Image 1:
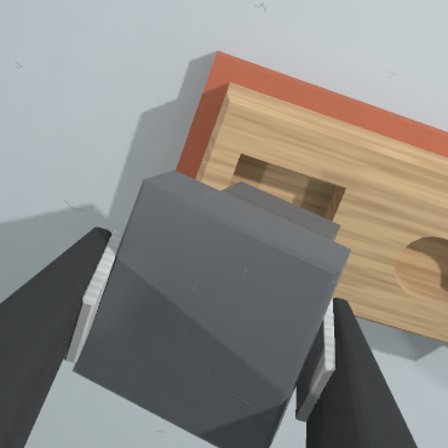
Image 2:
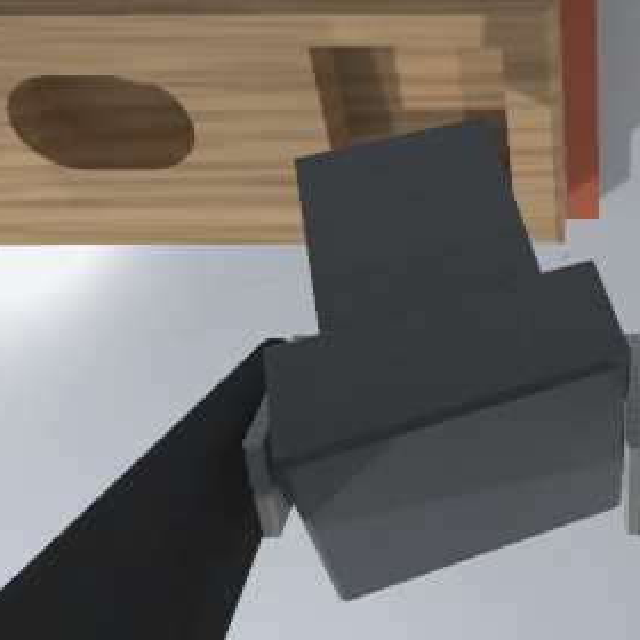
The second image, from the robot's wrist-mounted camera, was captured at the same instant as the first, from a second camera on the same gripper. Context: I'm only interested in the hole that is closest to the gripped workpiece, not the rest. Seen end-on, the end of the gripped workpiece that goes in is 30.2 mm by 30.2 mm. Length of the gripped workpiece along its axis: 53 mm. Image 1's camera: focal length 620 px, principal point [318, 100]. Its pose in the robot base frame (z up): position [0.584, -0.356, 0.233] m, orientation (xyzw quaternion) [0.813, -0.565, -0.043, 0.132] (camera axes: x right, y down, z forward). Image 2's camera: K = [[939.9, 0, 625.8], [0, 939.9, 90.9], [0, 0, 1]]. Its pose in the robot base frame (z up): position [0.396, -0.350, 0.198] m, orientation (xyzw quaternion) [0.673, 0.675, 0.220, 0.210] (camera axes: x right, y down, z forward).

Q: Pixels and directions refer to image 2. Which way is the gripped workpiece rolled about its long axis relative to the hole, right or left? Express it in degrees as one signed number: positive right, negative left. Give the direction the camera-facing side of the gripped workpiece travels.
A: 0
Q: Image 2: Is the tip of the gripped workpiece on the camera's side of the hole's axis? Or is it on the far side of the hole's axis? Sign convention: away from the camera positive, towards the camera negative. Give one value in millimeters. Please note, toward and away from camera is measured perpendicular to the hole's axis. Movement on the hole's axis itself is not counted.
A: -1
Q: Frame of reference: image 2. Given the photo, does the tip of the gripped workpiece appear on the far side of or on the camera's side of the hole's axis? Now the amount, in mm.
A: 1 mm to the camera's side
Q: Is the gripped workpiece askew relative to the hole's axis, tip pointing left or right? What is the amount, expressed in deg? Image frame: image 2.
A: 21° left
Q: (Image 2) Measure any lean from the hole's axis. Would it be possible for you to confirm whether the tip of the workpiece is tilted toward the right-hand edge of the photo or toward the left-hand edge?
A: It is tilted toward the left-hand edge.
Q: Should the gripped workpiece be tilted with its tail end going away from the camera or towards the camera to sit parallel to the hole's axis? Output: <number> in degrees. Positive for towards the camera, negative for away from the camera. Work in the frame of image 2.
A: 1
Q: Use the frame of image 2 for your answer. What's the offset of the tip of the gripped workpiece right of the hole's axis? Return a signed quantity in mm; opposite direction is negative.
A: 1
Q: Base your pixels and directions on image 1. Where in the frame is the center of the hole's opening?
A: [275, 219]
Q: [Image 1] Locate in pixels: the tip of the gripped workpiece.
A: [270, 252]
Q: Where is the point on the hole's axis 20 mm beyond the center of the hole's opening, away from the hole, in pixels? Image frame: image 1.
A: [276, 252]
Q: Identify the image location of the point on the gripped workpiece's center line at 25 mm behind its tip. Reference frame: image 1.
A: [243, 280]
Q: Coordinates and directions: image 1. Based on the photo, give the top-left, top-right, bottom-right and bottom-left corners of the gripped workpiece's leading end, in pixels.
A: [241, 181], [340, 225], [300, 325], [203, 279]
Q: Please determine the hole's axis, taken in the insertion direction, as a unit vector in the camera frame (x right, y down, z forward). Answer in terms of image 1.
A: [-0.08, -0.26, 0.96]
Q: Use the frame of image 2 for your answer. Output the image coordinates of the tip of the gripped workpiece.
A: [404, 199]
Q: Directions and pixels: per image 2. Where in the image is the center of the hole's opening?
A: [416, 123]
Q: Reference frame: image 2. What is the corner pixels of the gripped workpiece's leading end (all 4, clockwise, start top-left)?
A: [294, 158], [485, 116], [497, 232], [329, 275]
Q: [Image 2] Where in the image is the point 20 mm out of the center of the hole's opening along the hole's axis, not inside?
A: [396, 194]
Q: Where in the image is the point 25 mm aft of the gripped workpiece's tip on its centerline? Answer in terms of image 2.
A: [434, 318]
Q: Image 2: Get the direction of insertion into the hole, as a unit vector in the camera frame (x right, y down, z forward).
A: [-0.01, -0.58, 0.82]
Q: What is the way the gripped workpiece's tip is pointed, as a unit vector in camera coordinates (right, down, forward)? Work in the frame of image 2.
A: [-0.34, -0.65, 0.68]
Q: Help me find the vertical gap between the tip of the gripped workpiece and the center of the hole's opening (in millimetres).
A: 21
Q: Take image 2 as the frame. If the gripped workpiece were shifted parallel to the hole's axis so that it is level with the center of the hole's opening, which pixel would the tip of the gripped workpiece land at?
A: [424, 123]
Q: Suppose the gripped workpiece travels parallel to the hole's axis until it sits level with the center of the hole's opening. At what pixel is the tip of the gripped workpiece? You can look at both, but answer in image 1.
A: [270, 218]
